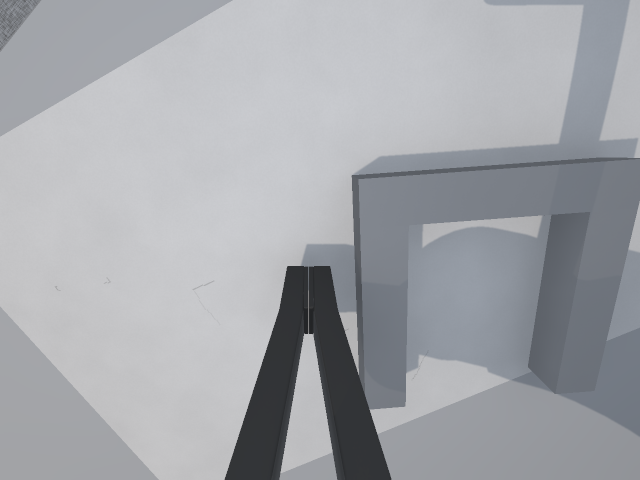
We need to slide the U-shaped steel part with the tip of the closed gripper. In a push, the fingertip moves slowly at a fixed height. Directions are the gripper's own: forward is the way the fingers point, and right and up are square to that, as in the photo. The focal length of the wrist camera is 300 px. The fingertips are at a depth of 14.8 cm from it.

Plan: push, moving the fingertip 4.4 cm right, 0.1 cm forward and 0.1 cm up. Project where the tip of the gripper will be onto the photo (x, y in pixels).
(396, 278)

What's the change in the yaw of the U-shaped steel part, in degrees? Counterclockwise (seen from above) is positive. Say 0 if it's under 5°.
0

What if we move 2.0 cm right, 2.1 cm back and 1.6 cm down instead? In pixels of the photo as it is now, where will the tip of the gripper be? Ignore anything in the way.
(349, 335)

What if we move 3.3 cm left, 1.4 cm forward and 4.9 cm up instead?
(228, 179)

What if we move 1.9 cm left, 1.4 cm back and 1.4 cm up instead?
(264, 287)
